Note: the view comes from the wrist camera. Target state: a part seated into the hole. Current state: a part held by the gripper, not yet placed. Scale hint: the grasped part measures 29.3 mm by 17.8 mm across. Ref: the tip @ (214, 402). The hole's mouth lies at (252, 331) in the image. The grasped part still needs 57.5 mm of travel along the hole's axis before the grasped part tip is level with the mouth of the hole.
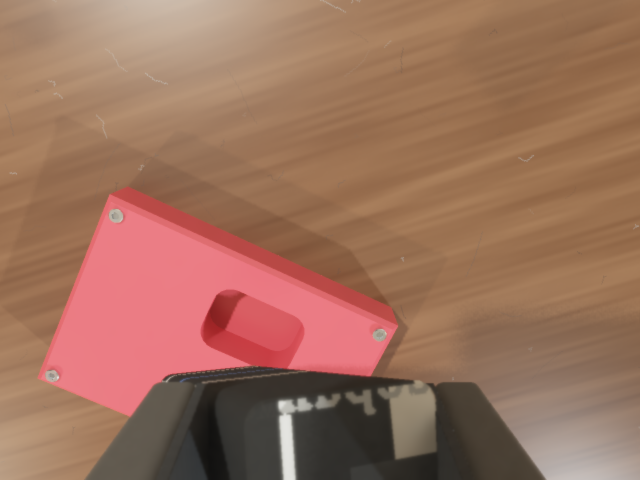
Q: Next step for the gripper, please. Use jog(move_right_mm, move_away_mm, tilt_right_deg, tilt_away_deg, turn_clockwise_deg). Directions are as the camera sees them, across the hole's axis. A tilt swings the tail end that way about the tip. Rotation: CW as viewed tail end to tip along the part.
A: jog(5.0, 2.1, -14, 30, 26)
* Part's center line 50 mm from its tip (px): (269, 424)
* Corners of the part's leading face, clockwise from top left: (160, 376), (261, 366), (265, 426), (163, 441)
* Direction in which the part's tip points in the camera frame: [-0.38, 0.17, 0.91]
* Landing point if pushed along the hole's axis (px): (241, 323)
